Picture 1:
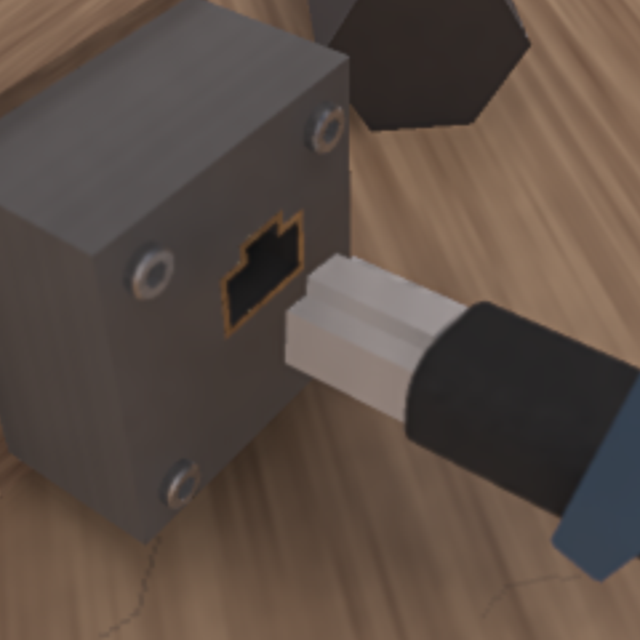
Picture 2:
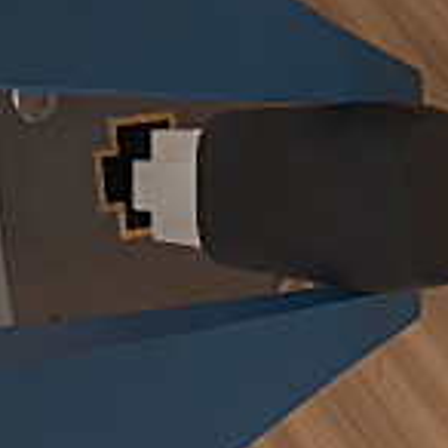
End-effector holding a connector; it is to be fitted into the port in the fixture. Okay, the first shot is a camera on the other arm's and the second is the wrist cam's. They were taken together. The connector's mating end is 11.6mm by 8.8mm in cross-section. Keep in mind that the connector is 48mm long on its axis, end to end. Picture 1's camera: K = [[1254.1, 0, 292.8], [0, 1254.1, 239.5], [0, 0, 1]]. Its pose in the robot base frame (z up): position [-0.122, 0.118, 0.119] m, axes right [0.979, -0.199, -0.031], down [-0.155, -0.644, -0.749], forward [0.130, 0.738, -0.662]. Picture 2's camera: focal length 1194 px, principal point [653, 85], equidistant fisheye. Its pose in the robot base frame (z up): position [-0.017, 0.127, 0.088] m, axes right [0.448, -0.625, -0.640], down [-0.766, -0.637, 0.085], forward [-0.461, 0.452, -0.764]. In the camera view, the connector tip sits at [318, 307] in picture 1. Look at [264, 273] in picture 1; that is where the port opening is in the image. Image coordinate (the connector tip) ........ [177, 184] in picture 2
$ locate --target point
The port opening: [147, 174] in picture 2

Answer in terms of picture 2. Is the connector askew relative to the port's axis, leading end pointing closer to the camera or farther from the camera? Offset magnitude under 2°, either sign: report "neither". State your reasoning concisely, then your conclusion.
Leading end at [177, 184]
30 mm back along its center line: [326, 193]
If it were straight, that would be at [331, 200]
The difference has a component of 5.4 px closer to the camera
At about 9.24 px/mm, that's 5.4 / 9.24 = 0.6 mm
Its back end leans asin(0.6 / 30) = 1° that way, so its leading end points farther from the camera
So: neither

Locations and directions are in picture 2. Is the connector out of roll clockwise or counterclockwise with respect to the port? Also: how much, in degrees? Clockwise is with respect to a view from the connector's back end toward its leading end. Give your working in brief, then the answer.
Across its leading end, its midline runs from [177, 131] to [178, 238]
Matched to the port, that would run from [172, 131] to [184, 237]
So it's rolled about 7° clockwise
So: clockwise, 7°

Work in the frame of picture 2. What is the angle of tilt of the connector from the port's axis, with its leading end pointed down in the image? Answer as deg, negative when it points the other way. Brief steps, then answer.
Leading end at [177, 184]
30 mm back along its center line: [326, 193]
If it were straight, that would be at [331, 200]
The difference has a component of 6.4 px up in the image
At about 11.33 px/mm, that's 6.4 / 11.33 = 0.6 mm
Its back end leans asin(0.6 / 30) = 1° that way, so its leading end points down in the image
So: 1

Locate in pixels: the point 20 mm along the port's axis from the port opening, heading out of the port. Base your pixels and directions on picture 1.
[423, 355]

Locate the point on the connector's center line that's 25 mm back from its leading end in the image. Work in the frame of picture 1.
[536, 412]

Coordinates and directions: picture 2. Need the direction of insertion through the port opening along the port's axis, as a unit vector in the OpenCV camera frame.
[-0.77, 0.02, 0.64]

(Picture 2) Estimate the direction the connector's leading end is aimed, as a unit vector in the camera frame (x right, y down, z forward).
[-0.75, 0.04, 0.66]

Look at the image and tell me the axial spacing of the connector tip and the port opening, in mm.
7.7 mm

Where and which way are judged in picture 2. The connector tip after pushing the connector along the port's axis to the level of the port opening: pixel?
[147, 181]

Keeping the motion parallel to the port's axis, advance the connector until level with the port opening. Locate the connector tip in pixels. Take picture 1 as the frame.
[259, 277]
